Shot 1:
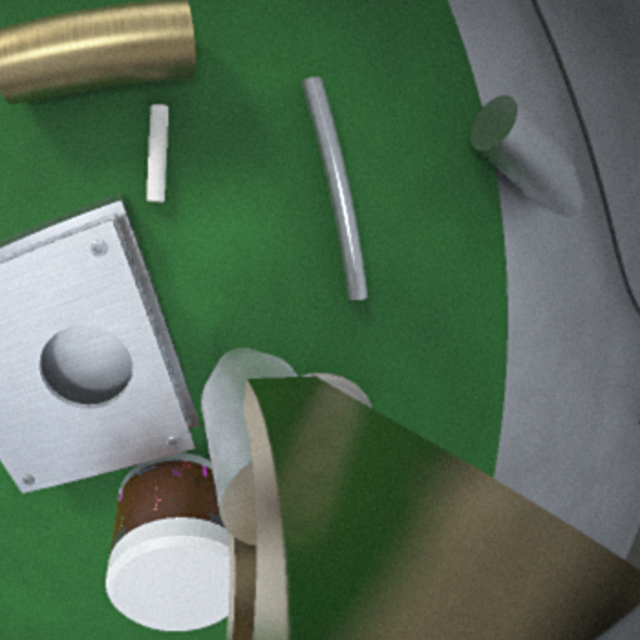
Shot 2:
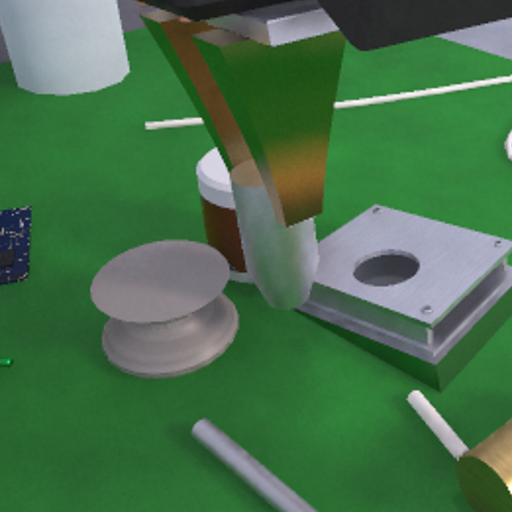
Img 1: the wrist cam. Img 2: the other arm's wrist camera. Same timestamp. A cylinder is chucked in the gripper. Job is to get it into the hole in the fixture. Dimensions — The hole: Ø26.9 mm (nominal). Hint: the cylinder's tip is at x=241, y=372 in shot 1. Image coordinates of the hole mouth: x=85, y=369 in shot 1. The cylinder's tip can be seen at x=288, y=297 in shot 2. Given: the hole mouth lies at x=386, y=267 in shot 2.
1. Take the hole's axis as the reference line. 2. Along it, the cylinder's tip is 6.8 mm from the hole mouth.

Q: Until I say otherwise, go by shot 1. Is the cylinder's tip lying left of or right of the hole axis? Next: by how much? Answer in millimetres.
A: 43 mm right
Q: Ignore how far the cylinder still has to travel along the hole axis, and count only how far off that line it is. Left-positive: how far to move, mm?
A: 43 mm
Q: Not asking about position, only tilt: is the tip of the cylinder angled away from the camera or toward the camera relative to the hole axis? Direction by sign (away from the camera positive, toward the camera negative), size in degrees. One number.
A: 2
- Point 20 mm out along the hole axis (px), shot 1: x=77, y=407
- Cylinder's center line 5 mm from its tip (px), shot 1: x=244, y=381
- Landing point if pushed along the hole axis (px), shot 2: x=291, y=313
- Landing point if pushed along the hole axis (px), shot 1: x=236, y=361
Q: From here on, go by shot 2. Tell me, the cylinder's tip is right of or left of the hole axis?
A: Left
